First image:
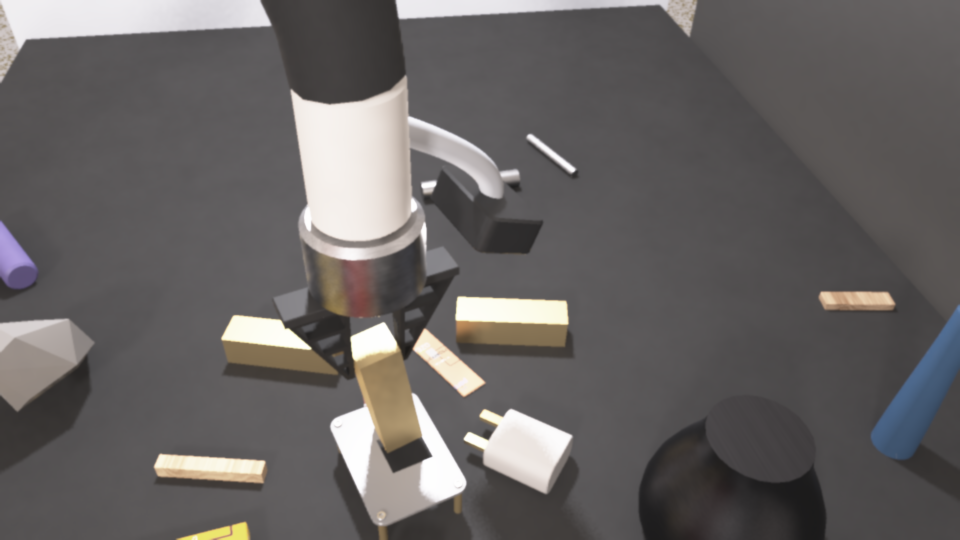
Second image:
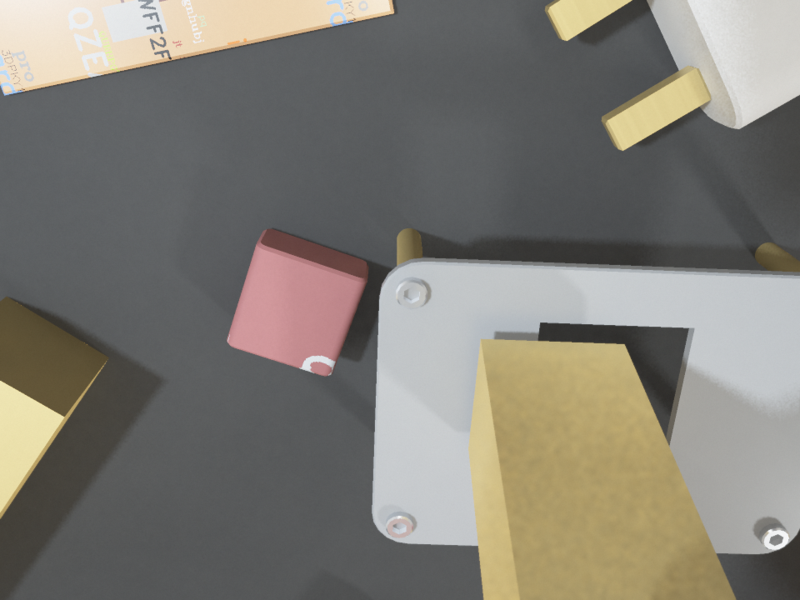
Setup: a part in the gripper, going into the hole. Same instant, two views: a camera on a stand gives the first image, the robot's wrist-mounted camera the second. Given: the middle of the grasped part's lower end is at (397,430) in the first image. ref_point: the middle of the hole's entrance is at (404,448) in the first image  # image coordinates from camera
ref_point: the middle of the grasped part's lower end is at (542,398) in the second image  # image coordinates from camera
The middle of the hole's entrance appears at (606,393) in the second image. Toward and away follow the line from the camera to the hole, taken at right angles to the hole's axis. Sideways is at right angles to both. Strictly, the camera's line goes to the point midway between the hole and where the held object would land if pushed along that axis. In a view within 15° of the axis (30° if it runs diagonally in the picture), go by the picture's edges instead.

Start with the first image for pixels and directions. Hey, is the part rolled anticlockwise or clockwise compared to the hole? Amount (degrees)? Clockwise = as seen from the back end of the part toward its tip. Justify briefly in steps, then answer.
Across its tip, its midline runs from (380,438) to (415,421)
Matched to the hole, that would run from (379,438) to (415,421)
So it's rolled about 0°
Answer: 0°
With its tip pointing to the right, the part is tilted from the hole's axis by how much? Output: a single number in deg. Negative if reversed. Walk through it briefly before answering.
Tip at (397,430)
50 mm back along its center line: (383,381)
If it were straight, that would be at (393,377)
The difference has a component of 10.9 px to the left
At about 1.7 px/mm, that's 10.9 / 1.7 = 6.4 mm
Its back end leans asin(6.4 / 50) = 7° that way, so its tip points to the right
Answer: 7
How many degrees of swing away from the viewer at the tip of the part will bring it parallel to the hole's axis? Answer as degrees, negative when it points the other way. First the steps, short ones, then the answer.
Tip at (397,430)
50 mm back along its center line: (383,381)
If it were straight, that would be at (393,377)
The difference has a component of 2.5 px toward the viewer
At about 1.28 px/mm, that's 2.5 / 1.28 = 2.0 mm
Its back end leans asin(2.0 / 50) = 2° that way, so its tip points away from the viewer
Answer: -2
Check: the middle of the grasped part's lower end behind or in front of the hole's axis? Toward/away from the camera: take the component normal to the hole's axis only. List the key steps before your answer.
The first image: tip at (397,430), hole at (404,448)
The second image: tip at (542,398), hole at (606,393)
Let g be the gap along the axis, d the offset away from the first image's camera, and s the offset to the right in the first image
s ≈ -3.7 mm
In the first image it looks 11.7 mm out along the axis: 0.59 g + 0.81 d = 11.7
In the second image it looks -3.6 mm out along the axis: 0.55 g - 0.64 d - 0.53 s = -3.6
Solving: g = 3.6 mm, d = 11.8 mm
Answer: behind
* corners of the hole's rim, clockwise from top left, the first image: (376,440), (416,425), (433,456), (392,473)
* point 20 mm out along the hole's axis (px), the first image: (403,428)
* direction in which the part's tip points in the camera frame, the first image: [0.10, 0.71, 0.70]
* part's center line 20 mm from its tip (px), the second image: (562,478)
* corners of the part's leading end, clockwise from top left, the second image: (480,338), (624,344), (599,453), (468,448)
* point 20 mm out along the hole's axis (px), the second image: (637,456)
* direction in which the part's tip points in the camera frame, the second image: [0.01, -0.51, 0.86]
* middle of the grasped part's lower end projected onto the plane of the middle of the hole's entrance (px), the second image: (539,388)
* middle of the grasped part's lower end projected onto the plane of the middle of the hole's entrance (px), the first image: (397,433)
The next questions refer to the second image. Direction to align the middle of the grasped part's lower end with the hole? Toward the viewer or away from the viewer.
away
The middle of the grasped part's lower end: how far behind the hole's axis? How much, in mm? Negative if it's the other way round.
-6.1
